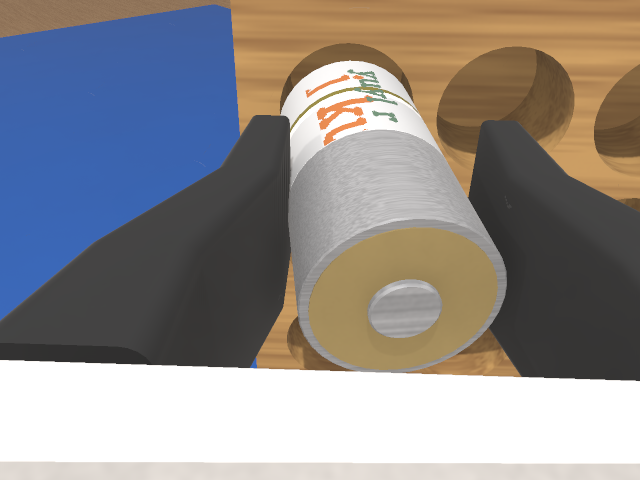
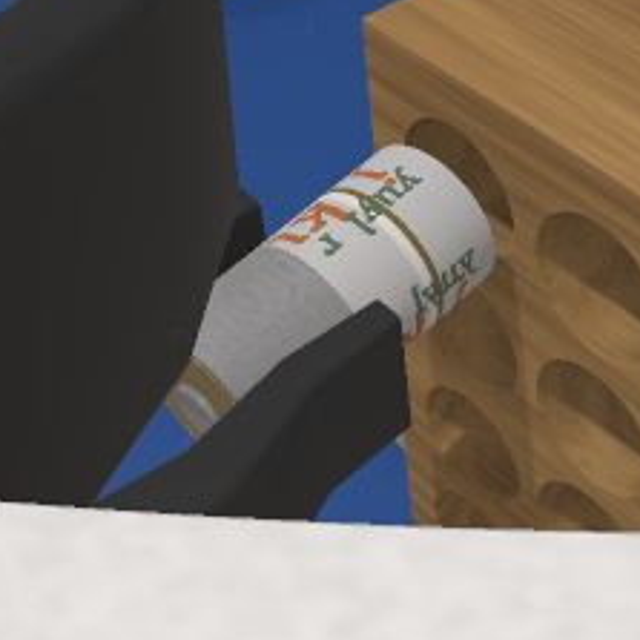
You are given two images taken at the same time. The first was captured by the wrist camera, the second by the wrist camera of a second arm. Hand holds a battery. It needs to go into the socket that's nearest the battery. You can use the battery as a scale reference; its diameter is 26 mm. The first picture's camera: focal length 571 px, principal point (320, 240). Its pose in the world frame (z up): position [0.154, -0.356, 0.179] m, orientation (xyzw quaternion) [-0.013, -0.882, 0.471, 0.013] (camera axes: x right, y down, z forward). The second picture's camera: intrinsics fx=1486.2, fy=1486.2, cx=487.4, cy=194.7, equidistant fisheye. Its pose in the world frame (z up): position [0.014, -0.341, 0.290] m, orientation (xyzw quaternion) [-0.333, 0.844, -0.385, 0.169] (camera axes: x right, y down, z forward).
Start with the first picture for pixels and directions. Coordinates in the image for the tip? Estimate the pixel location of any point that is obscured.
(346, 126)

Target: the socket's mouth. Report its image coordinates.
(346, 111)

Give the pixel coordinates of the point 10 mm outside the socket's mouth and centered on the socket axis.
(346, 131)

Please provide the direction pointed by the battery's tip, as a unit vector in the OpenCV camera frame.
[-0.10, -0.60, 0.80]

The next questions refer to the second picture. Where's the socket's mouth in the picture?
(457, 193)

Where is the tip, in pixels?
(433, 213)

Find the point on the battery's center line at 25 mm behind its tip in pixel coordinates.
(323, 306)

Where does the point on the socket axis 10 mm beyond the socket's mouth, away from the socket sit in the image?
(409, 222)

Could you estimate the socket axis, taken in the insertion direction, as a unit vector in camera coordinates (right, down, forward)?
[0.74, -0.45, 0.50]

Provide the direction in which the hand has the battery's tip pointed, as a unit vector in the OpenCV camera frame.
[0.64, -0.55, 0.54]

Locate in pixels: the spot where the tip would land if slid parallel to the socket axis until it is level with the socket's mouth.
(458, 198)

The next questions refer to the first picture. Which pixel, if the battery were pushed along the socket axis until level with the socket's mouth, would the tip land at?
(346, 116)

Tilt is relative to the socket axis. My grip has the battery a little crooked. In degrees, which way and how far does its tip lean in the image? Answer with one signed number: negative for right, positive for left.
8°

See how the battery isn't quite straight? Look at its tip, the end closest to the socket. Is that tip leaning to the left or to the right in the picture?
Left

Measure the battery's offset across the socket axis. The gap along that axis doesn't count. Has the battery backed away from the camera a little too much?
Yes

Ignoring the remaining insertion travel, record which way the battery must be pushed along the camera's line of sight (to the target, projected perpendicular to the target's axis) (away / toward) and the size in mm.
Toward, 1.1 mm

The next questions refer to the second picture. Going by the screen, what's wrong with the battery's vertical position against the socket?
It's low

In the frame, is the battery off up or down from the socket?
down
